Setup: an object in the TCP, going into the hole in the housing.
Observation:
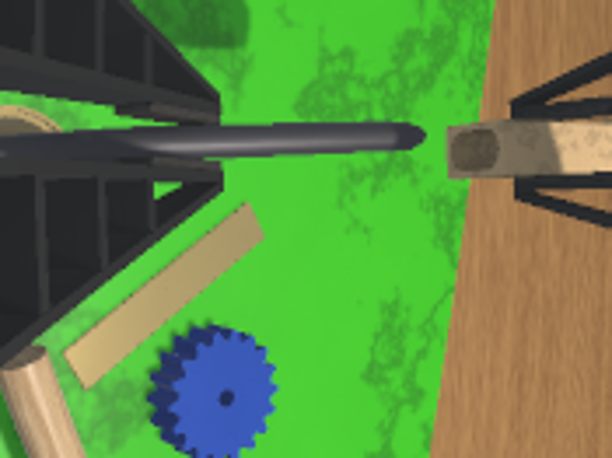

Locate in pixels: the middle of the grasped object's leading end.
(414, 135)
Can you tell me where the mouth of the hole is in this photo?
(474, 150)
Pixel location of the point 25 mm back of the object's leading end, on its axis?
(295, 138)
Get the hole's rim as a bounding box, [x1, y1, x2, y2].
[450, 128, 499, 171]
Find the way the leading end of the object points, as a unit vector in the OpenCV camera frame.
[0.77, -0.05, 0.63]
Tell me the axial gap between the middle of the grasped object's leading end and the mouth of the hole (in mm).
17
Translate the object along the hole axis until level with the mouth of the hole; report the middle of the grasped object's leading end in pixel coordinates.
(483, 136)
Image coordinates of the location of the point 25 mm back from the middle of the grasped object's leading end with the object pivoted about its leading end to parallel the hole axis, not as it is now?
(293, 133)
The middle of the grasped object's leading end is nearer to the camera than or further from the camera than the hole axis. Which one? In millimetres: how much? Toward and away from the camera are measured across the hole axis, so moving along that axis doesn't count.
3 mm nearer
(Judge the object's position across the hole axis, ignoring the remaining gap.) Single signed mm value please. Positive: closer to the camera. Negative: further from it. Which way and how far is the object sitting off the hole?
3
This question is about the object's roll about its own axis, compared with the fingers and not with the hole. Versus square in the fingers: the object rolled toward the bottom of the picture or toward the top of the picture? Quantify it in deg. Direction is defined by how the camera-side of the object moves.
8 deg down
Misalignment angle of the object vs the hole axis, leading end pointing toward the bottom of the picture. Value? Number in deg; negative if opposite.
-2
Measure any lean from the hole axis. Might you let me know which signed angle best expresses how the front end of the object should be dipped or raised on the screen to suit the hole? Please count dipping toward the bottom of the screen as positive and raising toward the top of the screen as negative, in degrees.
+2°
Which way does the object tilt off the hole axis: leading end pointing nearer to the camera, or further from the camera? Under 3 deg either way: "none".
none
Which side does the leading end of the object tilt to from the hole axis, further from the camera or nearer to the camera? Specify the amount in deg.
1 deg further
